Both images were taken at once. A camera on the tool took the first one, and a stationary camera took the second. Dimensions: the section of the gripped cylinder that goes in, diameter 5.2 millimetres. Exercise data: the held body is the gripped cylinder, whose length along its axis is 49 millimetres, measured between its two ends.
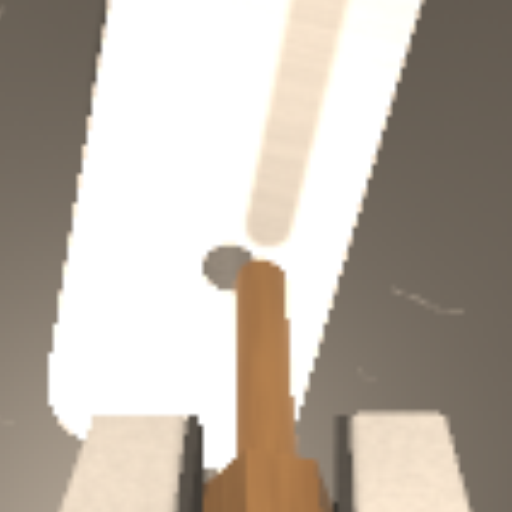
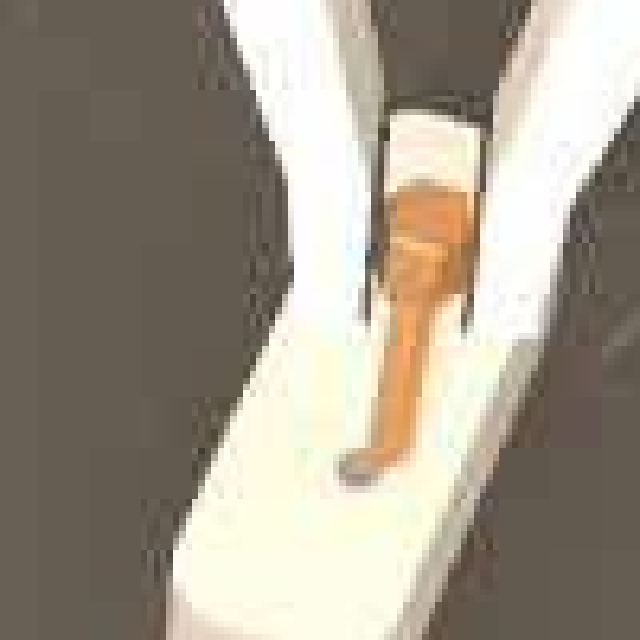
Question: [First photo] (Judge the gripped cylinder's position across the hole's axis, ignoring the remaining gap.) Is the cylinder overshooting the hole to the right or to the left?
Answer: right
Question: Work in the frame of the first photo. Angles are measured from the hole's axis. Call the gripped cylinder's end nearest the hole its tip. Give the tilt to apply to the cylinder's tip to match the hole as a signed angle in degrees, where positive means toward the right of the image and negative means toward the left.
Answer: +2°
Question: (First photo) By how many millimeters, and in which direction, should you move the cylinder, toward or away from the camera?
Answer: 1.0 mm away from the camera
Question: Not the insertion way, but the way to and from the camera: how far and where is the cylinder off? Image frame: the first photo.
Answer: 1.0 mm too close to the camera
